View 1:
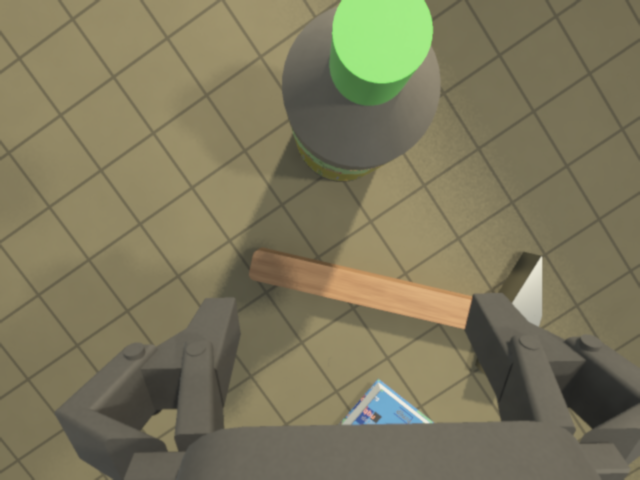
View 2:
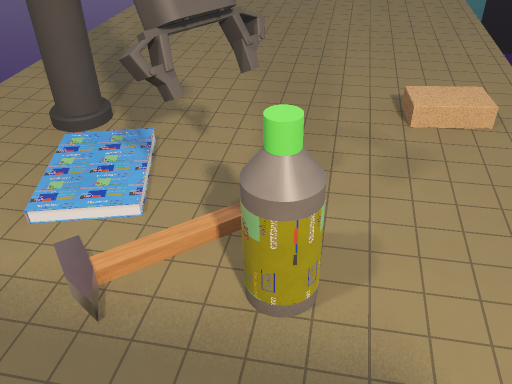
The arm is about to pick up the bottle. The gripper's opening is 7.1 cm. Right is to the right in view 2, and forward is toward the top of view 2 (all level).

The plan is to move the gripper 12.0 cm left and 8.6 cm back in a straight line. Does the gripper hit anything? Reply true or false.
false
